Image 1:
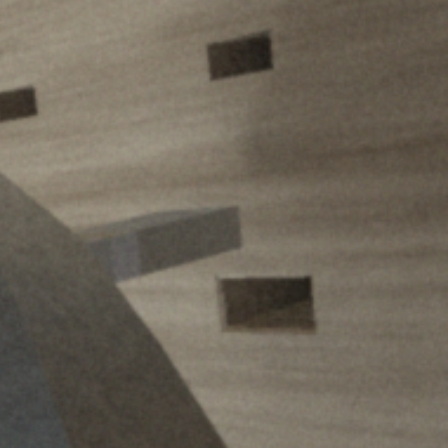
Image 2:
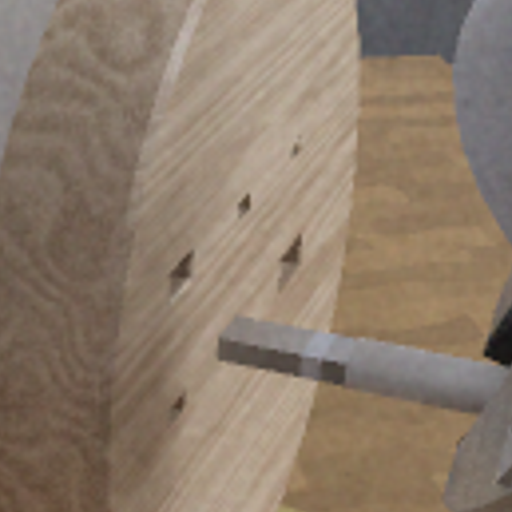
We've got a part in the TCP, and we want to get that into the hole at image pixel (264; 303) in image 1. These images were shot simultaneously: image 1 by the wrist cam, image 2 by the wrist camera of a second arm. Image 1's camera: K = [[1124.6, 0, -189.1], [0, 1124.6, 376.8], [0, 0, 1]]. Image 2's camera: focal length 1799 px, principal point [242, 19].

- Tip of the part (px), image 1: [202, 228]
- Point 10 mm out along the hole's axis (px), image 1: [186, 329]
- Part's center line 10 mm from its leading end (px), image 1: [116, 250]
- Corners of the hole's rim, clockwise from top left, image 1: [218, 279], [308, 277], [313, 329], [224, 327]
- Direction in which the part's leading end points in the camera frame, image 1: [0.83, -0.24, 0.51]
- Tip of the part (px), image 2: [226, 337]
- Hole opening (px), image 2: [181, 277]
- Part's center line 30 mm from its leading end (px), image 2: [441, 380]
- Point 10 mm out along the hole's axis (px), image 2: [250, 290]
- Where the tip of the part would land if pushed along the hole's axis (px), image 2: [179, 327]
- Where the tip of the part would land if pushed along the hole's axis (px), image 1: [255, 214]

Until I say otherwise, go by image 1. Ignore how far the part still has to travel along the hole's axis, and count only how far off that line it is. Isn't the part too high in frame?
Yes

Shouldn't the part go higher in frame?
No

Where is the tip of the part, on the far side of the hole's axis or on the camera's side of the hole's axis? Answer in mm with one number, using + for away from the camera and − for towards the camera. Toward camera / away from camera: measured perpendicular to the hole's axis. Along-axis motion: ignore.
-1.7

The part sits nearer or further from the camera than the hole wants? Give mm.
Nearer, 1.7 mm.

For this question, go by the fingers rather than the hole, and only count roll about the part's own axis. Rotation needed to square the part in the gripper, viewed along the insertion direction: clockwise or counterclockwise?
Counterclockwise

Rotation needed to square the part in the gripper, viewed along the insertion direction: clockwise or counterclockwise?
Counterclockwise

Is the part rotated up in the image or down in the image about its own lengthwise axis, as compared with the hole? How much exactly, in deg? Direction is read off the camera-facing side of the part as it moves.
Down, 0.5°

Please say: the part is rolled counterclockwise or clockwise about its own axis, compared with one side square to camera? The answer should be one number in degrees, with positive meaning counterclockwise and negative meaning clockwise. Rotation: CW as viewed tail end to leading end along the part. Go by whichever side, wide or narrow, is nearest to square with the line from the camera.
-9.5
